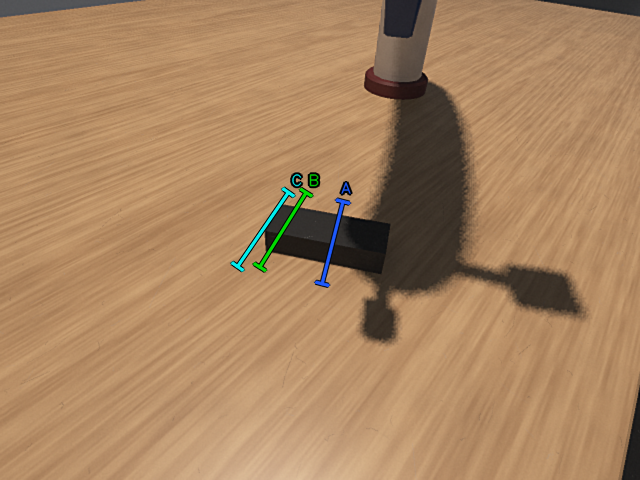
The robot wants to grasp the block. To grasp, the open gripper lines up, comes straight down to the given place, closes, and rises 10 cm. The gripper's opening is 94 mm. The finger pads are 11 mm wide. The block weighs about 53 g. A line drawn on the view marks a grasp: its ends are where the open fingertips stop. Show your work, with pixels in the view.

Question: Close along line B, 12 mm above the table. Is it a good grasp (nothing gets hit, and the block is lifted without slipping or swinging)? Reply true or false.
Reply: Open fingertips: [259, 267] and [306, 192]
Way in: clear.
The fingers overlap it by 8 mm from their tips.
Width at the pads: 34 mm
Once gripped, the pads press on it head-on.
Weight: about 53 g
Center of mass: [328, 237], 33 mm horizontally from the middle of where it's gripped
The pads can hold that.
Answer: true
